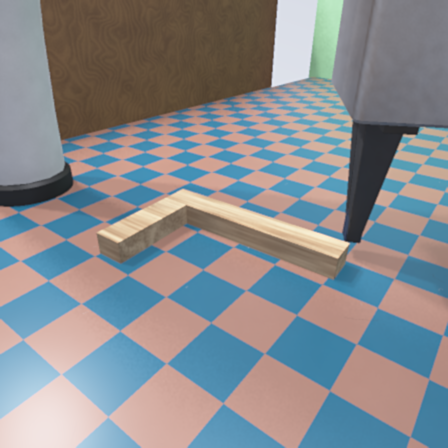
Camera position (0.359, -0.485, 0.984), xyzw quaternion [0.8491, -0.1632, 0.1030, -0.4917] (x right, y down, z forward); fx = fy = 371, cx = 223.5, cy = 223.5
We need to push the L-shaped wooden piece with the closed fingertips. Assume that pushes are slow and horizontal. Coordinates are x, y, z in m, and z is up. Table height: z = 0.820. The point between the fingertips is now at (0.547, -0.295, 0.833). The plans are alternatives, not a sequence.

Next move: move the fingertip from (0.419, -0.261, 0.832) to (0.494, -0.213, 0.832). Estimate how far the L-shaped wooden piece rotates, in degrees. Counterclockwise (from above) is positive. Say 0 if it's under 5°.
0

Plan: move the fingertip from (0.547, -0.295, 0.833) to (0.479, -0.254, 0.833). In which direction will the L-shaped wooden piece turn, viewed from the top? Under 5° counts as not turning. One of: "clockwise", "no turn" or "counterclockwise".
clockwise

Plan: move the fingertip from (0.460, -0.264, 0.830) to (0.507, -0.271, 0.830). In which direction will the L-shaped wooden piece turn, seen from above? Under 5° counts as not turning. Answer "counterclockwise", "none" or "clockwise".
counterclockwise

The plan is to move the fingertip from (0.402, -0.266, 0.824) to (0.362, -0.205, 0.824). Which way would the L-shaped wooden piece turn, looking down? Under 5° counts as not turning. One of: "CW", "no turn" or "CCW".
CW

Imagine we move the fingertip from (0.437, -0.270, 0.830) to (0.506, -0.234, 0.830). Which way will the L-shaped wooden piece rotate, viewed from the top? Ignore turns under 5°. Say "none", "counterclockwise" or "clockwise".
counterclockwise

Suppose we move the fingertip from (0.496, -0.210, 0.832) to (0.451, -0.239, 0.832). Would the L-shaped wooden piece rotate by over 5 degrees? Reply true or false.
false

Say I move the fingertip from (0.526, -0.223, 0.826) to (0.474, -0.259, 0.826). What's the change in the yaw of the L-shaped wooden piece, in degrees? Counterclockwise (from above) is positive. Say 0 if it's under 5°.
-19

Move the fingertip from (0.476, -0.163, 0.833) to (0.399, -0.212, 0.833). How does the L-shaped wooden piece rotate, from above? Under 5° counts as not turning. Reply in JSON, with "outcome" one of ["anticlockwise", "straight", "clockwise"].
{"outcome": "anticlockwise"}

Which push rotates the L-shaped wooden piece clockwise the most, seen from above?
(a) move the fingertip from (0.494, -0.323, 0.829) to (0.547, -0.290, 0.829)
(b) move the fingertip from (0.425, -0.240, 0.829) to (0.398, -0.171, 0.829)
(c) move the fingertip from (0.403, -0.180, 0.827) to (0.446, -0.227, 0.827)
(b)
